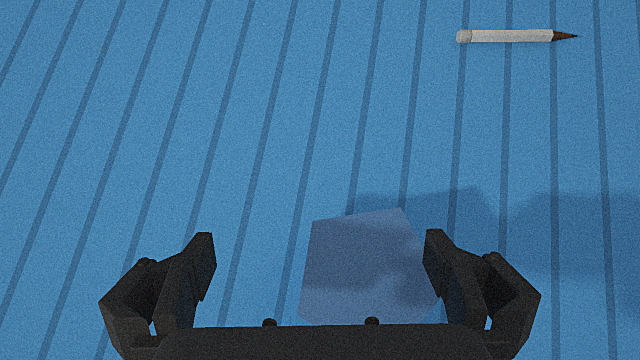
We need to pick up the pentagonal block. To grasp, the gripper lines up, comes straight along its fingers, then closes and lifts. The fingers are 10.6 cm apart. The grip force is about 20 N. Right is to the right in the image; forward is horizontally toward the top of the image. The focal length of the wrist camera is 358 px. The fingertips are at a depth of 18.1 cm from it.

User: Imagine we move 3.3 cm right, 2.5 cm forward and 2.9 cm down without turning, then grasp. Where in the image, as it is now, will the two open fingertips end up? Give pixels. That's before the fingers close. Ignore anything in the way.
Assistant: [287, 211] and [462, 209]

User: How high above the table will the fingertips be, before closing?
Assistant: 2.0 cm

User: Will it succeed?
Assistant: Yes

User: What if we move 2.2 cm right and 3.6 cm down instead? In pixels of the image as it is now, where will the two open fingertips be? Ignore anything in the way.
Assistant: [267, 254] and [443, 251]

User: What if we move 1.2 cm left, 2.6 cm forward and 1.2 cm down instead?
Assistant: [202, 204] and [392, 201]

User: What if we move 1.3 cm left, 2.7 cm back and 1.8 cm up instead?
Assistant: [168, 309] and [410, 305]

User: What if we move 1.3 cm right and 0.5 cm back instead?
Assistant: [239, 259] and [450, 256]

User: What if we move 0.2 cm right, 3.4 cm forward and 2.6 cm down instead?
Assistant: [234, 195] and [410, 192]
